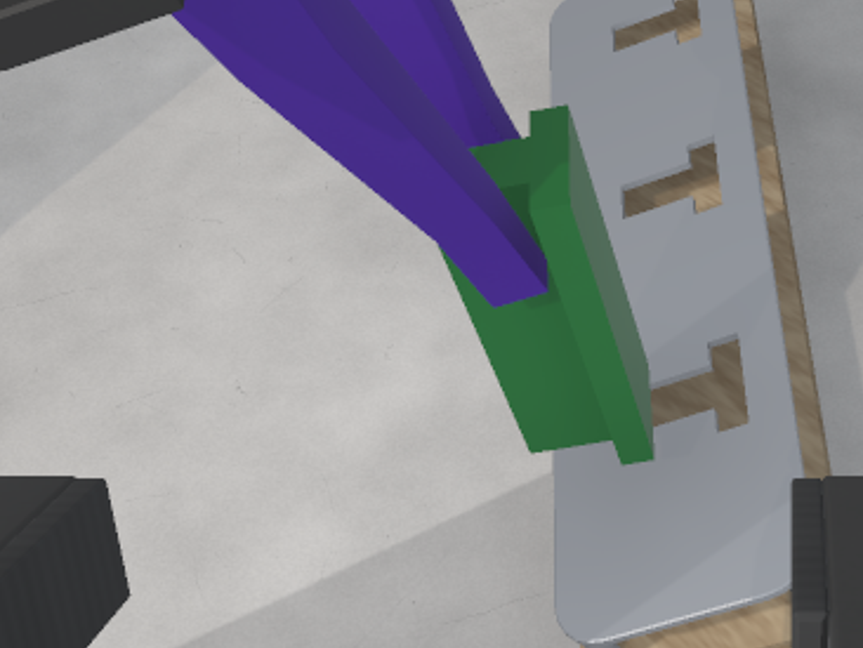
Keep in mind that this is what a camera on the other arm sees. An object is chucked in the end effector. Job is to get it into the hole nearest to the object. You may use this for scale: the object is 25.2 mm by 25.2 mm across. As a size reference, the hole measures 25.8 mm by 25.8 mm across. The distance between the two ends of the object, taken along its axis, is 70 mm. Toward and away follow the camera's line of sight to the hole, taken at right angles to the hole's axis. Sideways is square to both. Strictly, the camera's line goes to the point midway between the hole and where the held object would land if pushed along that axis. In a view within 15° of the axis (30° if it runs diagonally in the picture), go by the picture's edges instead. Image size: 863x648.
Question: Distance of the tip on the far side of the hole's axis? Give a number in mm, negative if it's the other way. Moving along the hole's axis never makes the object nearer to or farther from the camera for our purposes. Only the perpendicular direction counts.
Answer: -5.9

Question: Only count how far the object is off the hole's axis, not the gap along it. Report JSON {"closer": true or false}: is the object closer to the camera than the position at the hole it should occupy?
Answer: {"closer": true}

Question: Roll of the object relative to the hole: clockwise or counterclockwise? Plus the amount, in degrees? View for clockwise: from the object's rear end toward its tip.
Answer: 0°

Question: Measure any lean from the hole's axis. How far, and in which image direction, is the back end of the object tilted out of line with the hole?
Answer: 11° to the right

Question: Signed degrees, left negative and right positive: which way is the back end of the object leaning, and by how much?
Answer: +11°
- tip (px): (591, 421)
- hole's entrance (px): (687, 393)
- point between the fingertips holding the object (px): (518, 239)
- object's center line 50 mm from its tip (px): (525, 248)
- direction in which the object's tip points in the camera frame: [0.12, 0.62, 0.78]
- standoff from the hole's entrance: 16.1 mm
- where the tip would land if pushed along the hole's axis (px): (623, 463)
